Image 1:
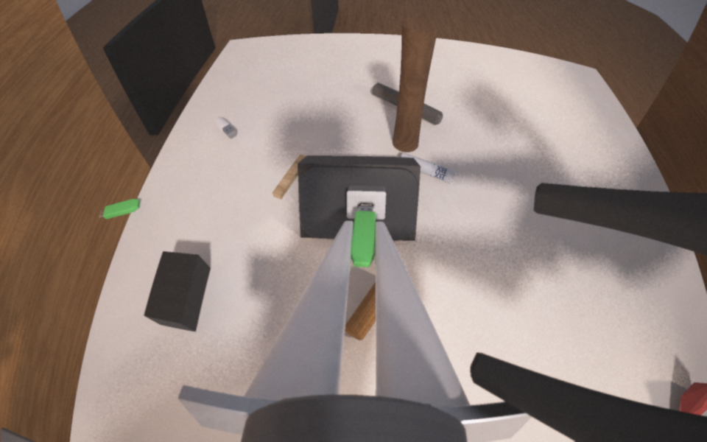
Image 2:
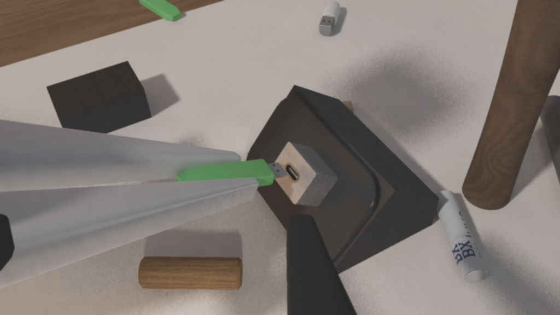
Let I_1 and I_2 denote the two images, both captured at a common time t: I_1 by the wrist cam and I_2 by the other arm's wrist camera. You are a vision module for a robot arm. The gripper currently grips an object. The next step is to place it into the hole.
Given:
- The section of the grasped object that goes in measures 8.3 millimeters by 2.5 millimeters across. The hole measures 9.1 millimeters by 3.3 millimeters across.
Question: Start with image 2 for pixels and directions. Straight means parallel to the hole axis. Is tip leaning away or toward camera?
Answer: toward
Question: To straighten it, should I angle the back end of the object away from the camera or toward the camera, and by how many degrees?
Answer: Toward the camera, 11.8 degrees
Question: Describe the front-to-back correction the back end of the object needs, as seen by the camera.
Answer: Leaning toward the camera
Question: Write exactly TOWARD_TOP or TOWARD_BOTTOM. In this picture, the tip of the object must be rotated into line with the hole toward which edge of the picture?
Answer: TOWARD_BOTTOM
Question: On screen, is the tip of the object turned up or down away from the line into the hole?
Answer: up
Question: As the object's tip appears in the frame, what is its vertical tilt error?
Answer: Tip tilted up
